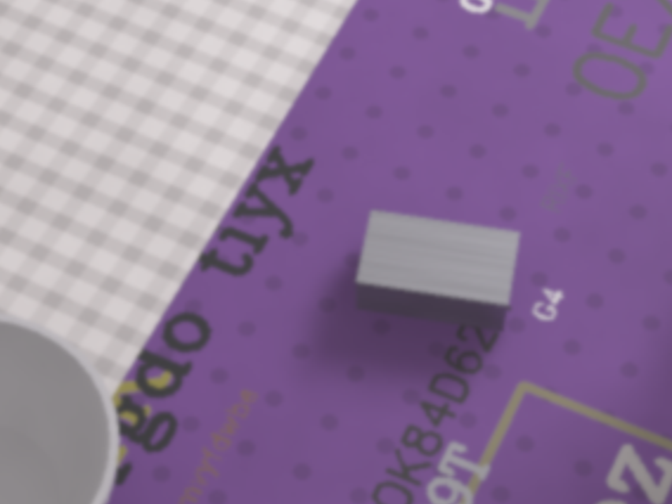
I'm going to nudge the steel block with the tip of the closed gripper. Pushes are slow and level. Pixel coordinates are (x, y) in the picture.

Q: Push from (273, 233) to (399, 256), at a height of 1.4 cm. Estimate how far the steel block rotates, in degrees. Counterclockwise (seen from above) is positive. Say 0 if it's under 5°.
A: 0
